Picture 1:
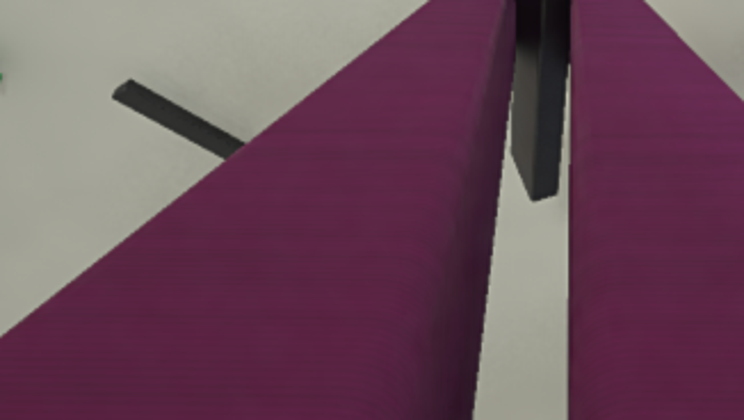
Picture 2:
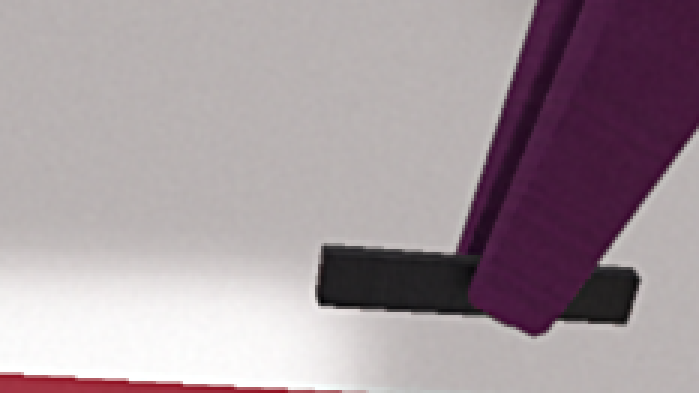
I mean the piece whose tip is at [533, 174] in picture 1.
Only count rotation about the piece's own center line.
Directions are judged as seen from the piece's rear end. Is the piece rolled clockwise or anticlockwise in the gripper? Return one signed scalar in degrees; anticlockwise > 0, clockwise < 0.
22
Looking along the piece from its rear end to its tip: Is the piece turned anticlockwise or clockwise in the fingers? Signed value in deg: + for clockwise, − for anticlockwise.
-22
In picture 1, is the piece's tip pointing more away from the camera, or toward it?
Away
